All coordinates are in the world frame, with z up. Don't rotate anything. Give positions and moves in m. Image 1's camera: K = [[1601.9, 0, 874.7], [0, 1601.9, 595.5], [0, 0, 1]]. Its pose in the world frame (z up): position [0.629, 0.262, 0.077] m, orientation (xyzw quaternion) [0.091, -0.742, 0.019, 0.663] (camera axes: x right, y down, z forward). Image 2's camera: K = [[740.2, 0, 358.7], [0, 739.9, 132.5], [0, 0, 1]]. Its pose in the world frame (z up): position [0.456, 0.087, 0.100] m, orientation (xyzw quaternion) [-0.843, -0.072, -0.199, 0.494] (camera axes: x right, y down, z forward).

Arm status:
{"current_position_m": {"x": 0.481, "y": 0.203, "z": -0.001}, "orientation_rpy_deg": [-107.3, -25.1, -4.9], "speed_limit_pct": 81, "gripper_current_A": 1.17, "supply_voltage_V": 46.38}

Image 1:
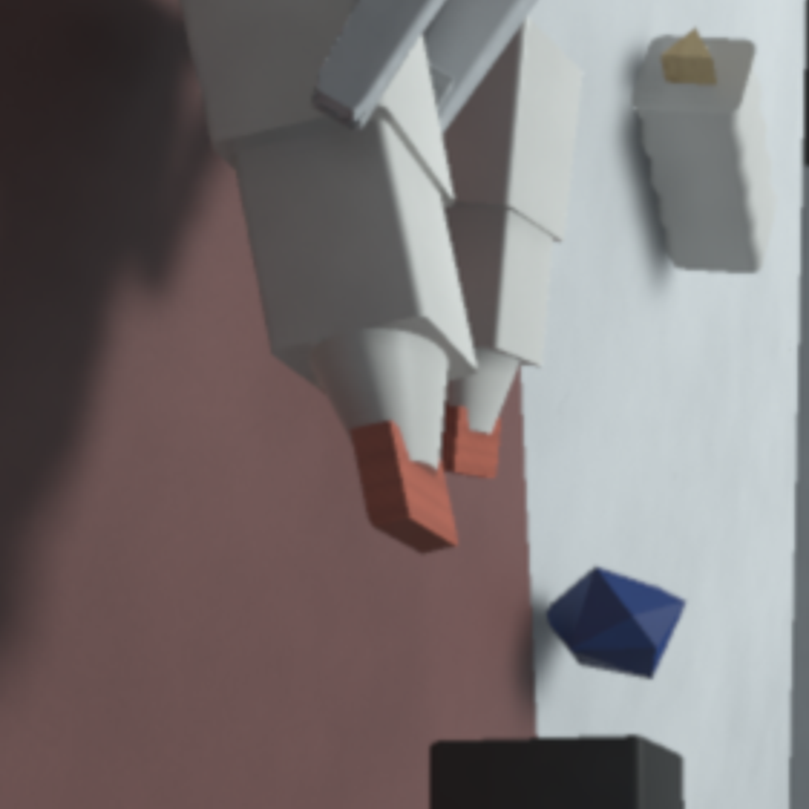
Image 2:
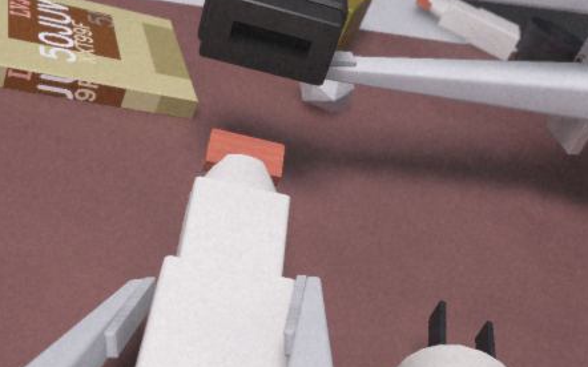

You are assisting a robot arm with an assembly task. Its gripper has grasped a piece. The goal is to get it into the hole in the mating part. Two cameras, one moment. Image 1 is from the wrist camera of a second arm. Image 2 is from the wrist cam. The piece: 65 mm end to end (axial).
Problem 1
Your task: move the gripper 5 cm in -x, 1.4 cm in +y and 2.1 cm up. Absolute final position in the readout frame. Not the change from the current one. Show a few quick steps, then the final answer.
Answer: Now at {"x": 0.481, "y": 0.203, "z": -0.001}
Move by {"x": -0.050, "y": 0.014, "z": 0.021}
x: 0.481 - 0.050 = 0.431
y: 0.203 + 0.014 = 0.217
z: -0.001 + 0.021 = 0.020
=> {"x": 0.431, "y": 0.217, "z": 0.020}

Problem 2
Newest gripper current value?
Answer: 1.17 A

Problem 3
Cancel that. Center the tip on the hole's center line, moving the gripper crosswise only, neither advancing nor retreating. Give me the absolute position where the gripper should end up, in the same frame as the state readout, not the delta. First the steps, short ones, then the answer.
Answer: Now at {"x": 0.481, "y": 0.203, "z": -0.001}
Move by {"x": -0.001, "y": -0.002, "z": 0.015}
x: 0.481 - 0.001 = 0.480
y: 0.203 - 0.002 = 0.201
z: -0.001 + 0.015 = 0.014
=> {"x": 0.480, "y": 0.201, "z": 0.014}
